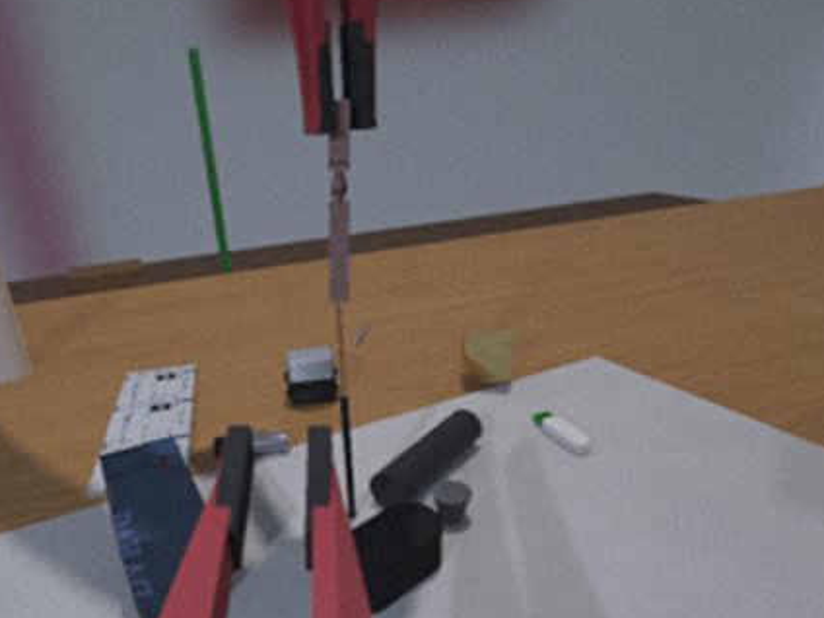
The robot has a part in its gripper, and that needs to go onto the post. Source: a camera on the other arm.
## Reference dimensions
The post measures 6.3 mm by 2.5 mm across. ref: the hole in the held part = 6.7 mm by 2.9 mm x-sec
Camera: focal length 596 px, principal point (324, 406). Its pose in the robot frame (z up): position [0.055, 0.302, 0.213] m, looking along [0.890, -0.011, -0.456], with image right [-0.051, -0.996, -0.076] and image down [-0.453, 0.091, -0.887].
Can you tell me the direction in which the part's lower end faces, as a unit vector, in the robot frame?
[-0.06, 0.07, -1.00]
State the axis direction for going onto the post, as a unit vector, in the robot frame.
[0.00, 0.00, -1.00]
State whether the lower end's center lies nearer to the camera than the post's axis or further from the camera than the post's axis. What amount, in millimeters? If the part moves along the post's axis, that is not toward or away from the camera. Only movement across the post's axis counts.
Unclear from this view: somewhere between 17.0 mm nearer and 4.0 mm nearer. I'd look again from closer, or from another side.
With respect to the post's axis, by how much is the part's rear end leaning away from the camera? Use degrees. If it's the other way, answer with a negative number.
4
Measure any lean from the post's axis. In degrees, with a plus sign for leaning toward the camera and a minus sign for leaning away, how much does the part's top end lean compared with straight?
-4°
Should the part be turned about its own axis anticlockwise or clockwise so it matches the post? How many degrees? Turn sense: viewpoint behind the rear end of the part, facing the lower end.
Hard to tell from this view: probably between 21° clockwise and 12° anticlockwise. A closer look or another angle would help.
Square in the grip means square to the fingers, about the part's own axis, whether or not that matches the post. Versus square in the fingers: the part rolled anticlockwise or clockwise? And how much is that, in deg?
Unclear from this view: somewhere between 41° clockwise and 7° clockwise. I'd look again from closer, or from another side.
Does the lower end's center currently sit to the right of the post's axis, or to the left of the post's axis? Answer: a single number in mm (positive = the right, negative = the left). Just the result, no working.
0.8
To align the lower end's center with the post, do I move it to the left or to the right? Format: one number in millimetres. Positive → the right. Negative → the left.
-0.8
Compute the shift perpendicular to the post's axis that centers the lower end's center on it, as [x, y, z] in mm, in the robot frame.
[7.5, 0.4, 0.0]
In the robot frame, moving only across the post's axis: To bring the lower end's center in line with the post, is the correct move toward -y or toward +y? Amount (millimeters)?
+y, 0.4 mm
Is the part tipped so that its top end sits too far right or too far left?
right
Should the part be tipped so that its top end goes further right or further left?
left
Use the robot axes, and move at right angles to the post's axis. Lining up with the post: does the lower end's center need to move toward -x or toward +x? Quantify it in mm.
Unclear from this view: somewhere between 5.0 mm +x and 18.0 mm +x. A closer look or another angle would help.
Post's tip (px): (337, 305)
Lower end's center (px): (339, 299)
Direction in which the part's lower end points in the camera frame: [0.01, 0.92, 0.40]
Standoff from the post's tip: 5.2 mm
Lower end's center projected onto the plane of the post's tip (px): (339, 310)
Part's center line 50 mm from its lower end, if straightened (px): (331, 185)
